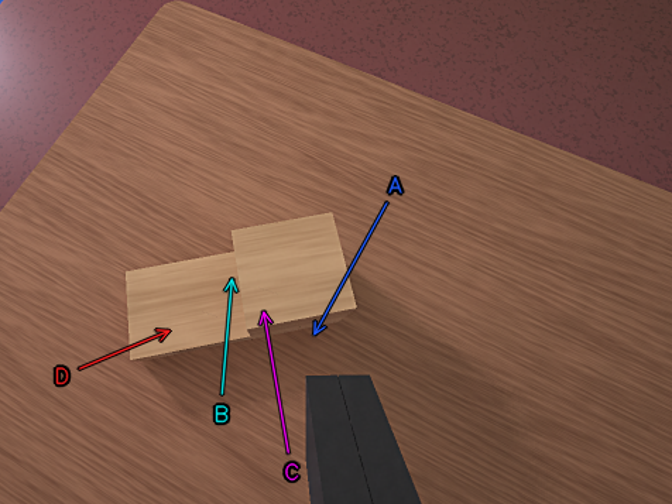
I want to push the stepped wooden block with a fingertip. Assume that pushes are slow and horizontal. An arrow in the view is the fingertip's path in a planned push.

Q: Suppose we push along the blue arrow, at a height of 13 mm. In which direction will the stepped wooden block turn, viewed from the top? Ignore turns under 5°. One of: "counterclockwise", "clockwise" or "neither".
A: clockwise

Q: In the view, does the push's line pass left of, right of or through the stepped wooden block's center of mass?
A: Right of it

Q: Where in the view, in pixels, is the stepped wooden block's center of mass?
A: [258, 288]

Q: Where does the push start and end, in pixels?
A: From [386, 202] to [314, 334]
